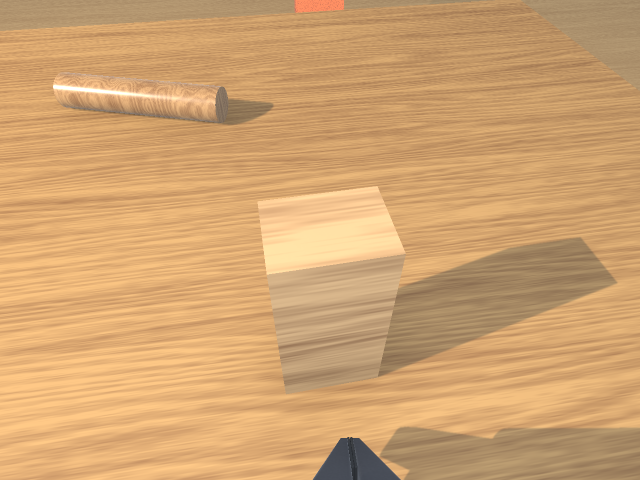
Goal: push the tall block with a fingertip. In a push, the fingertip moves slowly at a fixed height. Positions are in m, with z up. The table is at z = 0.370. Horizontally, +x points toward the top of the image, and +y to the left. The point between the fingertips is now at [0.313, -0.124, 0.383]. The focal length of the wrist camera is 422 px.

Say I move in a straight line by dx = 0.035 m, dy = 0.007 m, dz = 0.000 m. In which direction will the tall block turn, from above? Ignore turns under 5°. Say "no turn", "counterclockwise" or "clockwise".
no turn

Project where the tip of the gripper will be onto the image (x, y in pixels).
[329, 356]

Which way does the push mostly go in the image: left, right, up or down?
up

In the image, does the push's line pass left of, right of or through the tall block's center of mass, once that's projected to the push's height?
Through it
